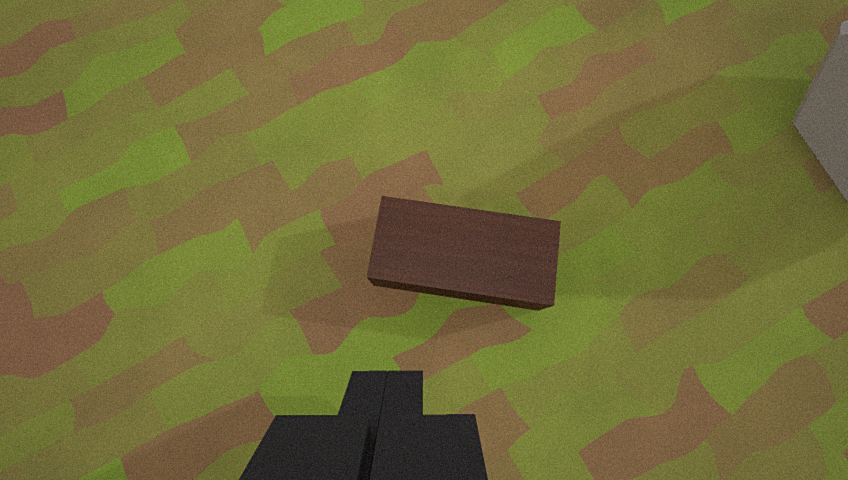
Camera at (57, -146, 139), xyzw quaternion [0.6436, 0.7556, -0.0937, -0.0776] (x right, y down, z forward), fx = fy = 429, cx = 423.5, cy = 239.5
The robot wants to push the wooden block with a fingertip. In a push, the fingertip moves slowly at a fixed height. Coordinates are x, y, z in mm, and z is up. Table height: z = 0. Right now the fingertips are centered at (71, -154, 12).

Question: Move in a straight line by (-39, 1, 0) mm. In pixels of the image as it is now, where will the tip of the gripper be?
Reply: (414, 259)

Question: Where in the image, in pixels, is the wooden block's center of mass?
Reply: (462, 255)

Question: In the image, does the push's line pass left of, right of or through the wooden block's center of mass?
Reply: Left of it

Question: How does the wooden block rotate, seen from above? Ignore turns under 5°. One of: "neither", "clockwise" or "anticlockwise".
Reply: clockwise

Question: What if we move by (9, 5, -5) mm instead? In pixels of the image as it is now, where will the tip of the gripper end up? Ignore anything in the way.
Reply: (401, 428)

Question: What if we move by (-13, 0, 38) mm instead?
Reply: (383, 350)

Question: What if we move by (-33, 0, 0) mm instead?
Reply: (408, 278)

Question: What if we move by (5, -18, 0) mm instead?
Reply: (323, 401)
